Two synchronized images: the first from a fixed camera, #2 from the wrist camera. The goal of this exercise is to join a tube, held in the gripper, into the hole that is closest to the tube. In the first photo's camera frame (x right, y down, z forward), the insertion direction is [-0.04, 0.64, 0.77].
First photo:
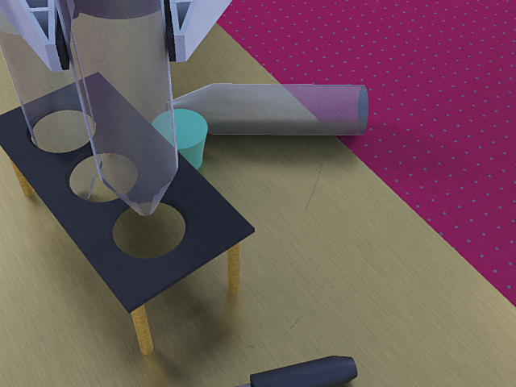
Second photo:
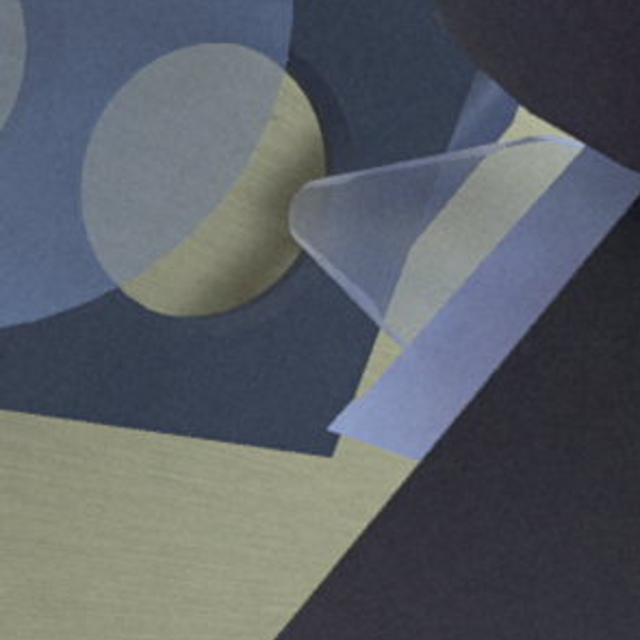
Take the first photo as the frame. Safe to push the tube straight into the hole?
Yes. It's lined up and straight, so push it straight in.
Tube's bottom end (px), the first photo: (145, 208)
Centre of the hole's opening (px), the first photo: (148, 226)
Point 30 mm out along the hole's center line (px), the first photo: (139, 172)
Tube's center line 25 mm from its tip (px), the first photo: (137, 161)
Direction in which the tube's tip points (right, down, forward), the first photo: [-0.04, 0.63, 0.77]
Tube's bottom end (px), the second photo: (317, 213)
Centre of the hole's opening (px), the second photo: (231, 188)
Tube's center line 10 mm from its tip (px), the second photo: (404, 240)
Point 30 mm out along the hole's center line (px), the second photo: (491, 267)
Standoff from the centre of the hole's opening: 10.4 mm
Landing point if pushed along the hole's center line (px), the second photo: (230, 187)
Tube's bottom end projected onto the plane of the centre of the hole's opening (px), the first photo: (148, 225)
